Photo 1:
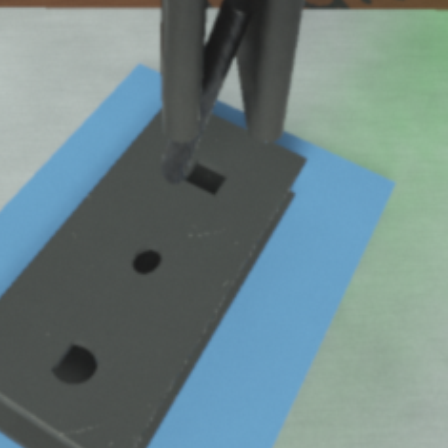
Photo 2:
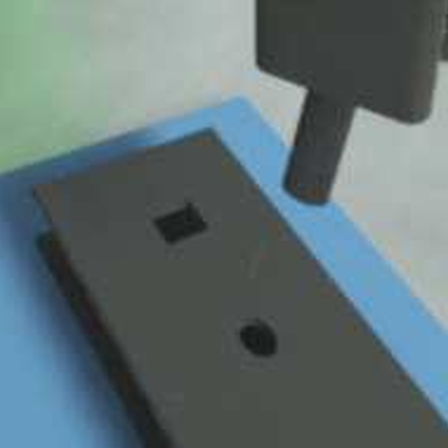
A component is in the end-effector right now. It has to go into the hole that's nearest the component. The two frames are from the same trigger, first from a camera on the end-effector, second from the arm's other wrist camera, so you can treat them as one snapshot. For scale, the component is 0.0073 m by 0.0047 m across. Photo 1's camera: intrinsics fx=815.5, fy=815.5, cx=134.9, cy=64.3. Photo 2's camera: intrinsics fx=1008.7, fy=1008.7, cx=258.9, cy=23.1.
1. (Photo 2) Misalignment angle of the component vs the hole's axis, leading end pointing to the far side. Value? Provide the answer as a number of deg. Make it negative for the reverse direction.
-5

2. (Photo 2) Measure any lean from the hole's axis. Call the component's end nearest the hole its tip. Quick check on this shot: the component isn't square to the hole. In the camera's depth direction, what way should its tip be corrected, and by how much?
Away from the camera, 5°

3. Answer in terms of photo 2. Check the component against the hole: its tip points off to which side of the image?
Left

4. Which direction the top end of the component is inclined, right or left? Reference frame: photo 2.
It is inclined to the right.

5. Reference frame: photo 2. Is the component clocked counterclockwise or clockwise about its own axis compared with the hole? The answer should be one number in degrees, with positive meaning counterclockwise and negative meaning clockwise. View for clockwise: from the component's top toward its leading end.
31

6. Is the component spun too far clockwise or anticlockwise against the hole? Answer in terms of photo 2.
anticlockwise
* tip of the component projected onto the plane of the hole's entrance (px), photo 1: (153, 274)
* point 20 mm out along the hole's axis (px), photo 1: (157, 200)
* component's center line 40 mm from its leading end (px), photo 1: (236, 9)
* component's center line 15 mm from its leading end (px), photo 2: (328, 110)
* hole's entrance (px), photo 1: (147, 258)
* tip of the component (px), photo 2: (304, 193)
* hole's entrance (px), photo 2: (258, 337)
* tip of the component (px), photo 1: (172, 169)

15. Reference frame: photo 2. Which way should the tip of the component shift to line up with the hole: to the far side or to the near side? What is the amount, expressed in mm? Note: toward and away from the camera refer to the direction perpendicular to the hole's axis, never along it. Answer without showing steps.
0 mm

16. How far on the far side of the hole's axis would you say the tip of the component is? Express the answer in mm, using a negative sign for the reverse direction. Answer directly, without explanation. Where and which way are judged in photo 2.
0
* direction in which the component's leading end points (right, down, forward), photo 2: [-0.19, 0.84, 0.51]
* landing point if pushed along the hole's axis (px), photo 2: (282, 341)

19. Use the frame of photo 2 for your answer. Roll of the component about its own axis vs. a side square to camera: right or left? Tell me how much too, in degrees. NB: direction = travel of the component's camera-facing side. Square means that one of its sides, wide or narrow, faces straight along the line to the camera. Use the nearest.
left, 15°
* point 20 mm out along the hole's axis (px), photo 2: (268, 254)
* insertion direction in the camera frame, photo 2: [-0.08, 0.81, 0.59]

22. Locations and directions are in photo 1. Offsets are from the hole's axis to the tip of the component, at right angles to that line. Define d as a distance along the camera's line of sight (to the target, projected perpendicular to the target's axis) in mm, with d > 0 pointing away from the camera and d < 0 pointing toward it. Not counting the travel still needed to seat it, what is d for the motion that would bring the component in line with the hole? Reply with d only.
4

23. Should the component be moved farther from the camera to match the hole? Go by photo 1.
Yes
